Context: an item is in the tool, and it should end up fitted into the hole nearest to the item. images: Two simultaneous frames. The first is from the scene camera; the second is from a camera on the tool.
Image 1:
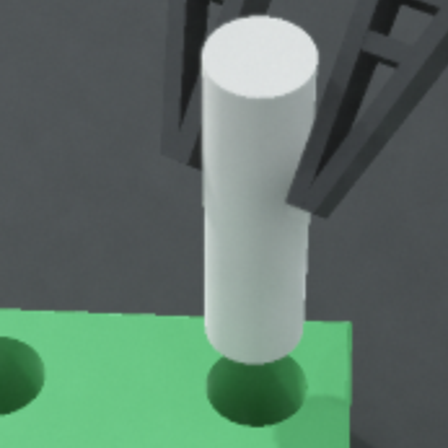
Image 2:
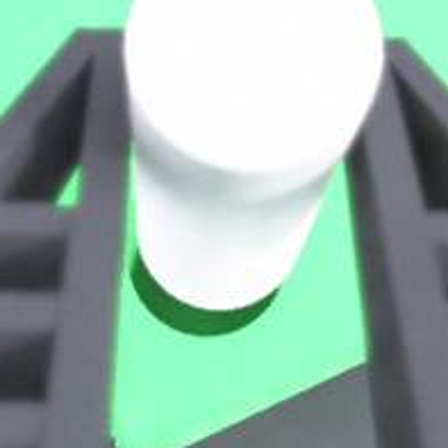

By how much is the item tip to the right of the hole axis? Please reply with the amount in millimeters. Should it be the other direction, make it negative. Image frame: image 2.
0.6
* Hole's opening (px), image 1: [256, 386]
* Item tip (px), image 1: [254, 329]
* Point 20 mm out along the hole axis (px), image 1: [258, 299]
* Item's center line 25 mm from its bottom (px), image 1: [256, 211]
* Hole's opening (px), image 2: [207, 254]
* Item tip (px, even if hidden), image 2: [219, 227]
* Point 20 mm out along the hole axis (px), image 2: [215, 210]
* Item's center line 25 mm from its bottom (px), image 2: [232, 159]
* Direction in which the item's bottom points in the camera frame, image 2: [-0.08, 0.41, 0.91]
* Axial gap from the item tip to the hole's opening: 12.9 mm
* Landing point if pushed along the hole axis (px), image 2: [213, 254]
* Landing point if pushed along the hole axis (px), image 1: [253, 384]
